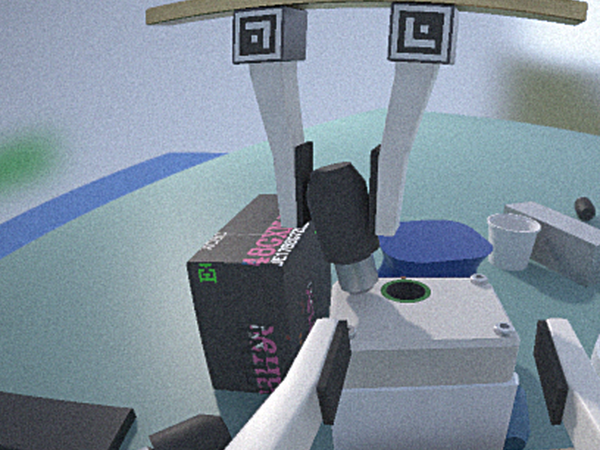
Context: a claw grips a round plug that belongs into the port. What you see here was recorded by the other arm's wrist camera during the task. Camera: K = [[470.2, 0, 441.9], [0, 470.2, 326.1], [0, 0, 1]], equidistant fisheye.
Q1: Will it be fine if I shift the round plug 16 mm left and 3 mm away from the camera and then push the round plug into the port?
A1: No. That move goes the wrong way. Swing the round plug's top 14 degrees right and 3 degrees toward the camera, pivoting on its tip. Shift the round plug 16 mm right and 3 mm away from the camera. Then slide it straight in.
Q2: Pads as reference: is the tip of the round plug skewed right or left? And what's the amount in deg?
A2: 14 degrees right
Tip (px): [361, 288]
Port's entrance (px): [405, 290]
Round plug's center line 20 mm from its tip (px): [347, 234]
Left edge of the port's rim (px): [385, 290]
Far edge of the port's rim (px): [405, 281]
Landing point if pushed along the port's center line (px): [361, 293]
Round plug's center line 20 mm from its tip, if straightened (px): [361, 234]
